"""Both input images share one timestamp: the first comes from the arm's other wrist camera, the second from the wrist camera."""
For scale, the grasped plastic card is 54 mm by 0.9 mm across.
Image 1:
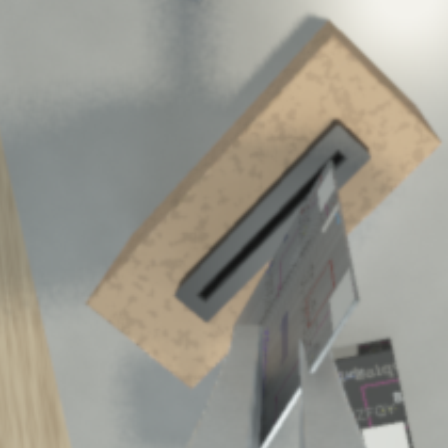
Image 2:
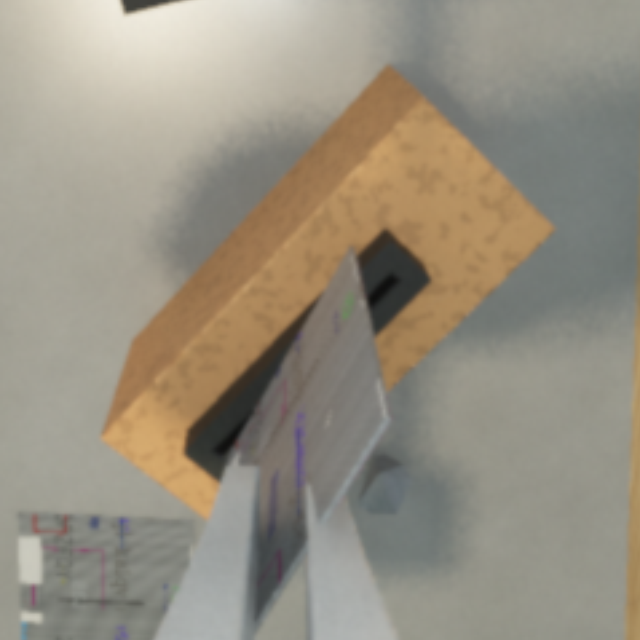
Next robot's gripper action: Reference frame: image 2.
Turn the grasped plastic card 14° clockwise, as seen from its rear end. Move the grasped plastic card 3 mm to the right and 4 mm away from the viewer. Then guide it straight in.
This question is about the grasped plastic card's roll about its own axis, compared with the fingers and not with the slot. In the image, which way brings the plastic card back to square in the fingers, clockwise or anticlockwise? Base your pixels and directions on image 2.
anticlockwise
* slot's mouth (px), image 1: (269, 228)
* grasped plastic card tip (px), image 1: (281, 246)
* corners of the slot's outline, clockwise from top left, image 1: (337, 152), (344, 158), (205, 300), (199, 294)
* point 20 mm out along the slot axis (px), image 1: (264, 254)
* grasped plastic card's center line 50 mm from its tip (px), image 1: (278, 331)
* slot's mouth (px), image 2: (303, 369)
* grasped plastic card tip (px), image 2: (288, 355)
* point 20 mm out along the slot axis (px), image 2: (307, 408)
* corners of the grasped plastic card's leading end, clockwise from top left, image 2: (347, 250), (350, 252), (234, 453), (230, 451)
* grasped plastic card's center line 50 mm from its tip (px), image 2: (286, 461)
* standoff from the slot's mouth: 2 mm
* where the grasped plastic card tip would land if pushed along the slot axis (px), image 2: (288, 351)
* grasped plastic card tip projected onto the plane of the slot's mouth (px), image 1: (281, 243)
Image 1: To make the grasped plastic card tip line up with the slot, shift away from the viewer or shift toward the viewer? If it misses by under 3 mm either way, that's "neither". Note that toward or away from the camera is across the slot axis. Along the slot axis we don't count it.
toward
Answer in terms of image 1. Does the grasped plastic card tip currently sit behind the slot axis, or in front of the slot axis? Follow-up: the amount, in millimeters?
behind, 4 mm
